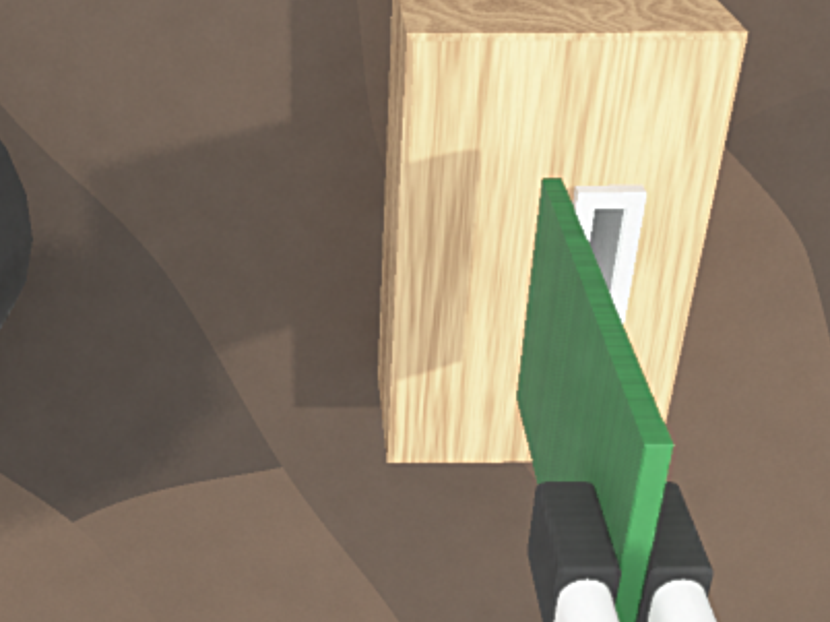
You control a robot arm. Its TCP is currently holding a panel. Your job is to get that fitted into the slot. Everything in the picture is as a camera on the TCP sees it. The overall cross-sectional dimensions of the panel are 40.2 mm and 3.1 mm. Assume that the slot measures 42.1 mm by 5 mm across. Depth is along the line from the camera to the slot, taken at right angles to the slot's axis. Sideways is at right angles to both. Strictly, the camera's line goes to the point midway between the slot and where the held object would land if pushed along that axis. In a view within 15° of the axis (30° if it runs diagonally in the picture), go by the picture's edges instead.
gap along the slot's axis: 0.0141 m
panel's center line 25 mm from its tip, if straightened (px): (566, 379)
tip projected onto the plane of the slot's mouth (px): (523, 252)

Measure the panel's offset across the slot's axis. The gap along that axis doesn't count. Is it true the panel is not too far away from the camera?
Yes

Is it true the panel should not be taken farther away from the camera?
No
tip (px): (537, 293)

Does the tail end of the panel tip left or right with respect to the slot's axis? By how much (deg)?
0°

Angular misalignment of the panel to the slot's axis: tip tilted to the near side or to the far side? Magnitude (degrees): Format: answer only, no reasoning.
1° to the far side

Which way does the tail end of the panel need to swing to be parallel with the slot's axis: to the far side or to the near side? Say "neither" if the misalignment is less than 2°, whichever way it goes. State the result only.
neither
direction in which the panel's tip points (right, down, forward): [0.00, -0.57, 0.82]
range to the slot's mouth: 21.9 cm
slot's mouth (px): (592, 318)
